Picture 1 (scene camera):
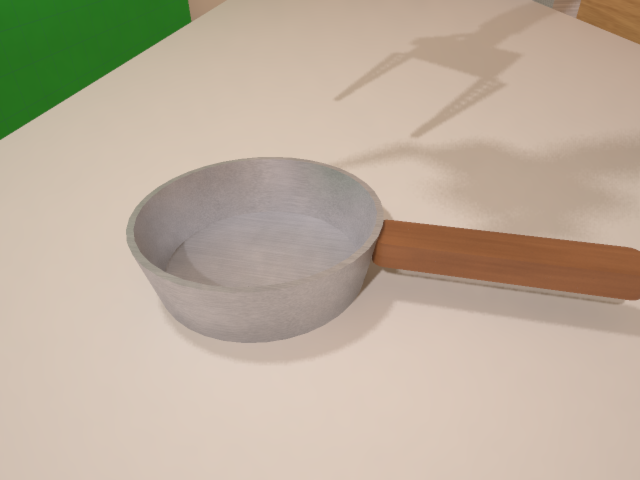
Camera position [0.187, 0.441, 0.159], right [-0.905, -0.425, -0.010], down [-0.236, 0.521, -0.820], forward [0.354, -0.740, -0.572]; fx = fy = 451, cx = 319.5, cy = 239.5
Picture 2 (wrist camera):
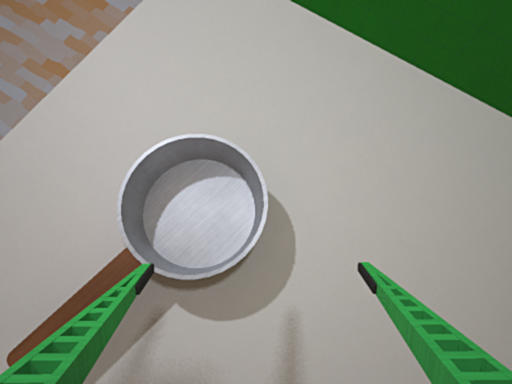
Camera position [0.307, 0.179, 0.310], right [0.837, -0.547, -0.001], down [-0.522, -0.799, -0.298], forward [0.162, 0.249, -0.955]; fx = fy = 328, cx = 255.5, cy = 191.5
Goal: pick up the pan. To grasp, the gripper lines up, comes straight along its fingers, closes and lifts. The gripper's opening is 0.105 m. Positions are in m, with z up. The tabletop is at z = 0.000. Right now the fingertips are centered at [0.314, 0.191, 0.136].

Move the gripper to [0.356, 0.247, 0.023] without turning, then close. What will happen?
It swings in the fingers, since they grip too far from its center of mass.

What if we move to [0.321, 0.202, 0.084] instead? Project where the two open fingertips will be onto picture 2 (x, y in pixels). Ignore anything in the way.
[178, 254] and [332, 253]

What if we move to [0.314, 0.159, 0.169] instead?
[167, 329] and [430, 328]

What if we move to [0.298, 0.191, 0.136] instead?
[126, 285] and [332, 284]
